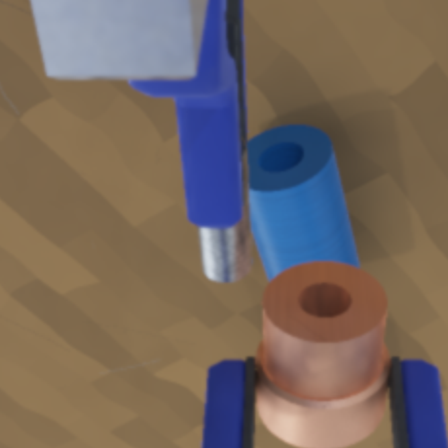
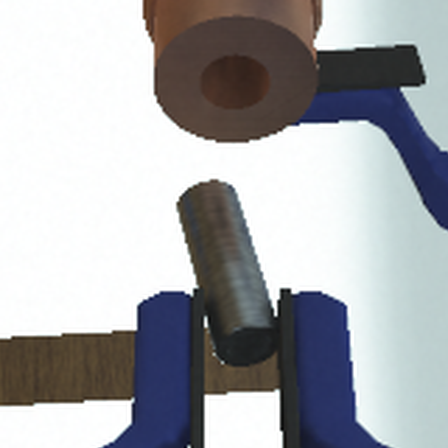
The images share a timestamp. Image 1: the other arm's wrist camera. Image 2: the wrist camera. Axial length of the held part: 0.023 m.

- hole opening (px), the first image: [324, 299]
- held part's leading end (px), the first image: [227, 262]
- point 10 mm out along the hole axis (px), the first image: [326, 248]
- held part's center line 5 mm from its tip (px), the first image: [225, 240]
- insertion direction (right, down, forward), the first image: [0.00, 0.69, 0.73]
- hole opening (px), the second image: [234, 83]
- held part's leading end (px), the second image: [207, 202]
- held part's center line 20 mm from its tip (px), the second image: [243, 325]
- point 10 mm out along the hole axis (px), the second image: [236, 142]
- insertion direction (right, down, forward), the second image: [0.02, -0.79, 0.61]
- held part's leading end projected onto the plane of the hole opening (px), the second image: [207, 174]
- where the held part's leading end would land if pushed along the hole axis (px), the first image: [228, 286]
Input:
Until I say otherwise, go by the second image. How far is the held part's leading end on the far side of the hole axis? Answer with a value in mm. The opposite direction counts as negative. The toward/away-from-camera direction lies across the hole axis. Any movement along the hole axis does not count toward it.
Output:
15.1
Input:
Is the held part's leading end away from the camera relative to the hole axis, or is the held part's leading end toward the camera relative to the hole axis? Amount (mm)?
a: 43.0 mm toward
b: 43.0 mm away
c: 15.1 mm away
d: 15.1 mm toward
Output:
c
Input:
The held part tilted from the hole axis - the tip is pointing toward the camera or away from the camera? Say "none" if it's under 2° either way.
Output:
none
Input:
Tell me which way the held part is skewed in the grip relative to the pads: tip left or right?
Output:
left
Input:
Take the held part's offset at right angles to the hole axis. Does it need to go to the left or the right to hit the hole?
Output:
right
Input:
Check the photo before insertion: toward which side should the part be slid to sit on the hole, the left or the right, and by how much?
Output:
The right, 3.5 mm
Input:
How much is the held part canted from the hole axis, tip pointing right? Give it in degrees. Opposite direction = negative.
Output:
-12
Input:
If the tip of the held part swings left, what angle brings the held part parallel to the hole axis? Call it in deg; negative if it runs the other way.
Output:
-12
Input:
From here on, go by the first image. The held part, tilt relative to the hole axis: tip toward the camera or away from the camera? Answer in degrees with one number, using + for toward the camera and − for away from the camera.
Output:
-12
